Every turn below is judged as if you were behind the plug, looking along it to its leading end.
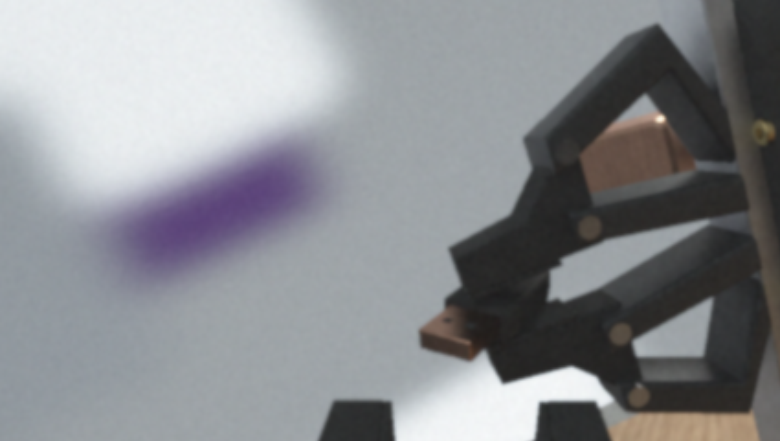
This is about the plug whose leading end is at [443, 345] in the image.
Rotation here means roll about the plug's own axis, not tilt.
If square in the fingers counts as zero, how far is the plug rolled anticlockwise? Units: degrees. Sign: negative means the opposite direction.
19
